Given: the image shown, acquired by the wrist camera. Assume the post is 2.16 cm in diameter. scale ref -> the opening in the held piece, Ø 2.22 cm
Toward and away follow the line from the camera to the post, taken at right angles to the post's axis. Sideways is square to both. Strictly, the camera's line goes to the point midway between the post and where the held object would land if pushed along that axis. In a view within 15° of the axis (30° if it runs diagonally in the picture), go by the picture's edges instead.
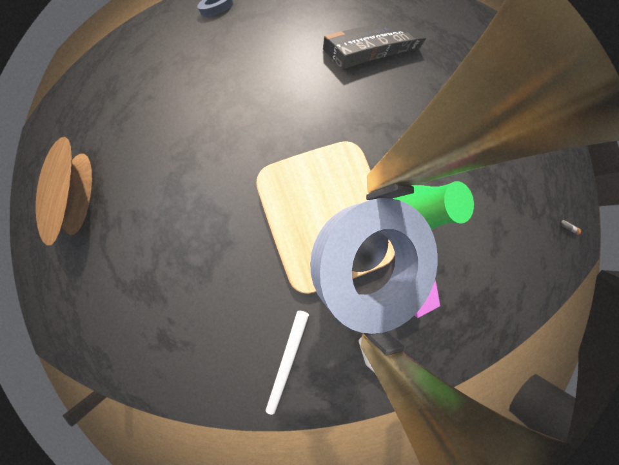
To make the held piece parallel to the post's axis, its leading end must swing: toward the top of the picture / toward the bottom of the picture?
Up
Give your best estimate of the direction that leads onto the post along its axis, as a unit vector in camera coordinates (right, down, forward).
[-0.02, 0.00, 1.00]
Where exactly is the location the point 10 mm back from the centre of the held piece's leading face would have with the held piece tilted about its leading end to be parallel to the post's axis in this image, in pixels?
(377, 267)
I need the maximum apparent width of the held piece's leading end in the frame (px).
115
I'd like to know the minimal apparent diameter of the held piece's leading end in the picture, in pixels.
102
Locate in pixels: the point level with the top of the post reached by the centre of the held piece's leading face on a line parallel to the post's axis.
(362, 259)
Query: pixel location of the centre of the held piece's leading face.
(367, 262)
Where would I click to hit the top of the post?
(361, 242)
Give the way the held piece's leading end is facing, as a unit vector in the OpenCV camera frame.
[-0.19, 0.01, 0.98]
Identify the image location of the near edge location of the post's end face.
(334, 232)
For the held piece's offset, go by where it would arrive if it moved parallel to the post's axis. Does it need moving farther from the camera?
No.
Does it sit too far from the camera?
Yes.
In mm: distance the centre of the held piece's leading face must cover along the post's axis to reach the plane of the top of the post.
7.3 mm
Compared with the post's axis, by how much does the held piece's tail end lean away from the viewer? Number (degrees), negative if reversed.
9
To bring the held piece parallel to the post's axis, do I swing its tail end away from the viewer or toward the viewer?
Toward
